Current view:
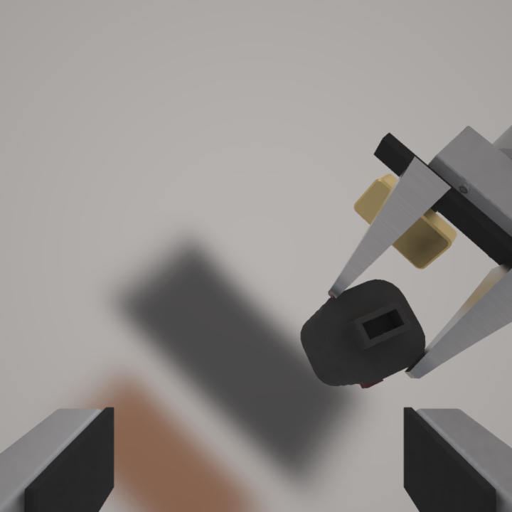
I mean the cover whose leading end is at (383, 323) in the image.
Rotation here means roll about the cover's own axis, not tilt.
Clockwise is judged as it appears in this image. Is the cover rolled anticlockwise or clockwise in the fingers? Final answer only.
Clockwise

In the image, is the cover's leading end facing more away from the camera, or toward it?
Toward

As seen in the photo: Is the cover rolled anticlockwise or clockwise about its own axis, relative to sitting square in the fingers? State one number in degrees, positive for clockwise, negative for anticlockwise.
20
